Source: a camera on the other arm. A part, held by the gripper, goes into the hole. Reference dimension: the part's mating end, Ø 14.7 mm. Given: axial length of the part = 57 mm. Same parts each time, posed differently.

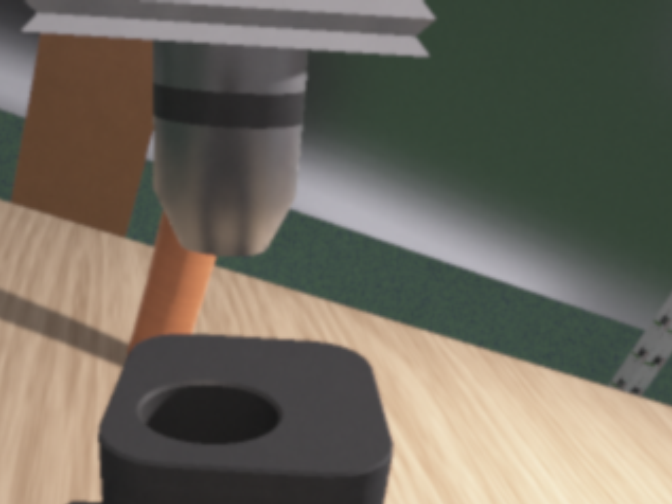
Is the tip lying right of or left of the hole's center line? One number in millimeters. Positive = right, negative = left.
+1
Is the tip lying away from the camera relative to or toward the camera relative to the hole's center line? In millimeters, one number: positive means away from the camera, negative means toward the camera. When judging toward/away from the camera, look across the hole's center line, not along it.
0
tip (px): (223, 244)

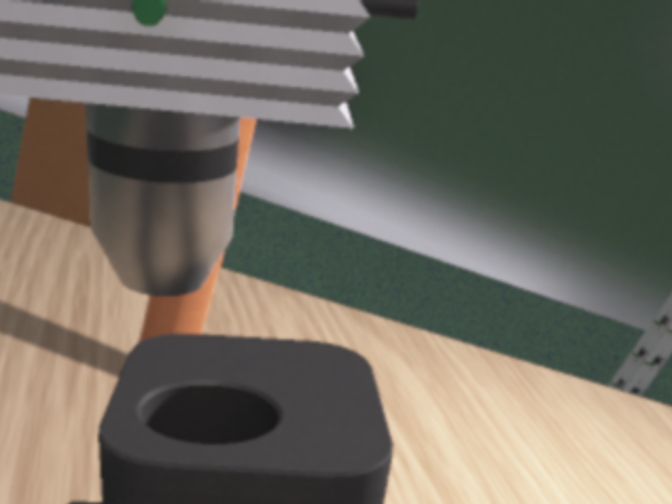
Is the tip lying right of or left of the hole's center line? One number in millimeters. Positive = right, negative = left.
-6
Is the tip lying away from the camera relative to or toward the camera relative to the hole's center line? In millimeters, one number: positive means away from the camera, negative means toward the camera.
0
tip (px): (161, 278)

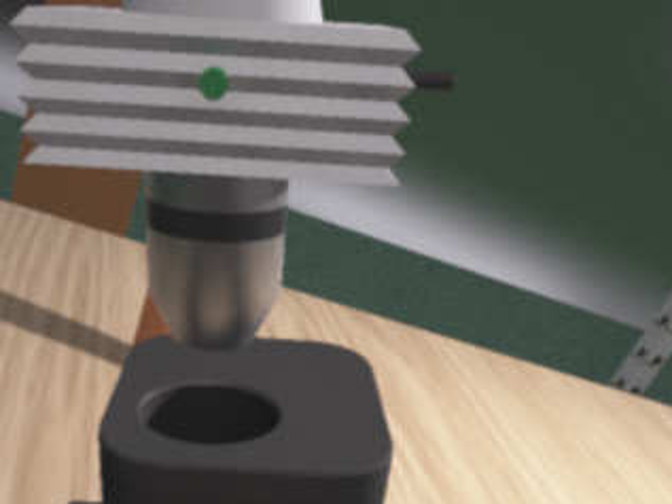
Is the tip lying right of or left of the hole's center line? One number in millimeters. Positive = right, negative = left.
0
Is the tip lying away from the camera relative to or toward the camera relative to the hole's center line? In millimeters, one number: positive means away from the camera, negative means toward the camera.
0
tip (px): (212, 335)

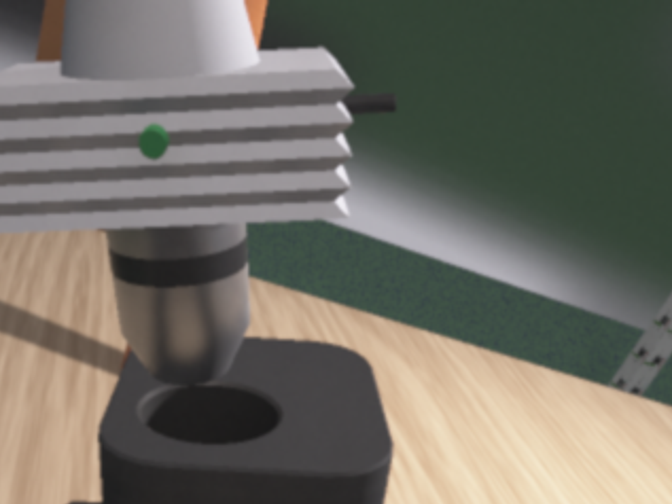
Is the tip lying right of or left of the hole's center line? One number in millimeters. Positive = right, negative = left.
-3
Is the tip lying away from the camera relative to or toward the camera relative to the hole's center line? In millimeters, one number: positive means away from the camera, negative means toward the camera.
0
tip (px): (189, 367)

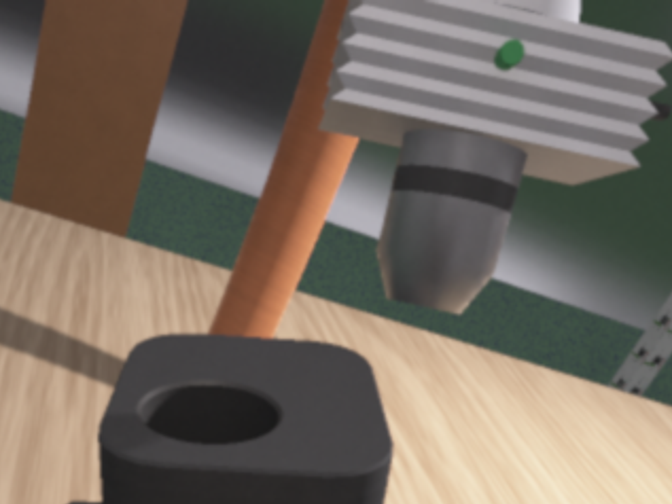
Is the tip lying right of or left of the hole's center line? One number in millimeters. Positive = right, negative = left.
+25
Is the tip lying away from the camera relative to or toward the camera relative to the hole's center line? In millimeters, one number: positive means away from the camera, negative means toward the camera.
+14
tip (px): (423, 306)
